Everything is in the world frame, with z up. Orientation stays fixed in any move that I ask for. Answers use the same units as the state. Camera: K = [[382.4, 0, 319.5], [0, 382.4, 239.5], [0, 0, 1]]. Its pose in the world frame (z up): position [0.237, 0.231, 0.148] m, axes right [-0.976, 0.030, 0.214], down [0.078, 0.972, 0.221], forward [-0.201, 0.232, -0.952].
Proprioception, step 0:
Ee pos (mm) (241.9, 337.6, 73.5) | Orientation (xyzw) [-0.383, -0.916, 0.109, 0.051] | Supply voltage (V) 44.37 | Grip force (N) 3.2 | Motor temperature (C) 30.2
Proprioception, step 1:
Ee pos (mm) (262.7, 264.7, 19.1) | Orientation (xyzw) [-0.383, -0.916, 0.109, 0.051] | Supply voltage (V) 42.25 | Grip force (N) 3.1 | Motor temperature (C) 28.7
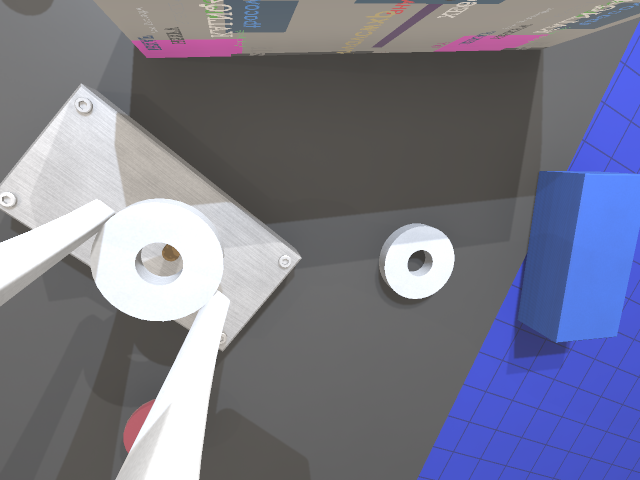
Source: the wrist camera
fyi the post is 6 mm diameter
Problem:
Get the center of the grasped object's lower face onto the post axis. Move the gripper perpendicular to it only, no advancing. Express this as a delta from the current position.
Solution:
(-0.5, 1.5, 0.0)
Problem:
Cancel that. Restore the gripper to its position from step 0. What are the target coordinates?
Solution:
(241.9, 337.6, 73.5)
